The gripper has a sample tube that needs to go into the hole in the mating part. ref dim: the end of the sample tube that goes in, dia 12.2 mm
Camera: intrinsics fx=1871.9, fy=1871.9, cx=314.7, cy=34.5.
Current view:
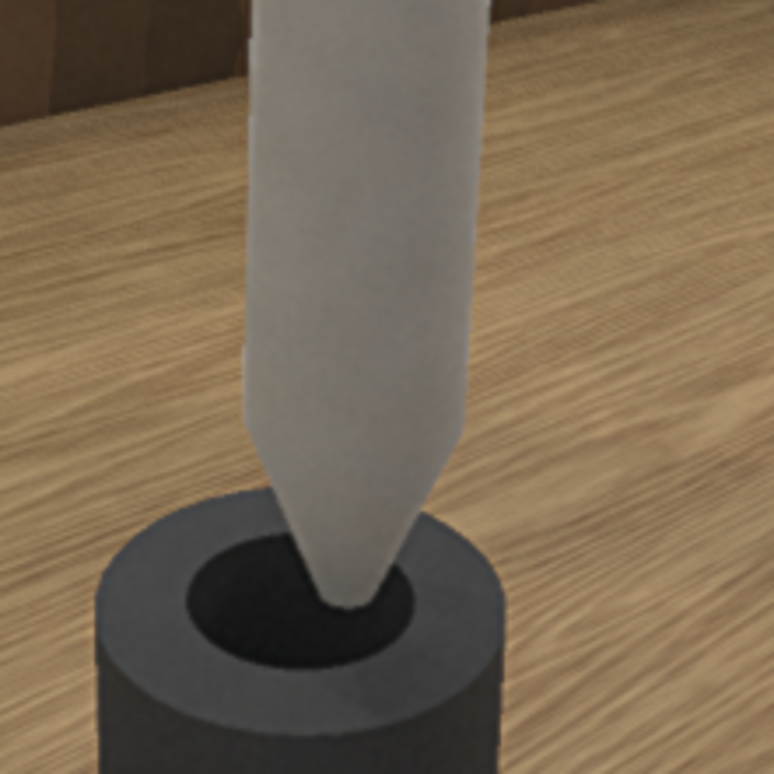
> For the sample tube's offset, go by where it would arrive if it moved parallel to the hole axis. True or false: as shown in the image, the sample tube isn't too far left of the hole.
True
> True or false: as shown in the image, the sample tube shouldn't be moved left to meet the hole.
False
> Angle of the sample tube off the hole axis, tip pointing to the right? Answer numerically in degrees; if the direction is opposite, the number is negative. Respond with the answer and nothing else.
-0.9
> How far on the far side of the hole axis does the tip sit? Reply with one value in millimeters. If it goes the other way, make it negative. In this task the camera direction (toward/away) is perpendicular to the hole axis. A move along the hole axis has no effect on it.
-2
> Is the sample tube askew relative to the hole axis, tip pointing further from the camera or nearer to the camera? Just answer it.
nearer
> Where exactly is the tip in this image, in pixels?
[346, 591]
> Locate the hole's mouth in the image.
[300, 597]
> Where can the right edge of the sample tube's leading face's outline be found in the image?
[373, 592]
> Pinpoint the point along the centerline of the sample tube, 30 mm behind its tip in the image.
[367, 84]
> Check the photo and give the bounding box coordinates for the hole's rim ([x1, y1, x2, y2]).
[186, 532, 415, 670]
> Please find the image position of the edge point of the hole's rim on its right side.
[415, 600]
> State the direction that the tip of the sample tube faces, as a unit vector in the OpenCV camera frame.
[-0.03, 0.96, 0.27]
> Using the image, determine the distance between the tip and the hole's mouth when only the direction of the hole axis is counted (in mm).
2 mm
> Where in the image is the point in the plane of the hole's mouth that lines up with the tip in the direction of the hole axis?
[346, 617]
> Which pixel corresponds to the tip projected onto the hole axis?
[301, 572]
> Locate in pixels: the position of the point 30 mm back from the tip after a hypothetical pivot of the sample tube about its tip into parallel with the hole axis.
[358, 92]
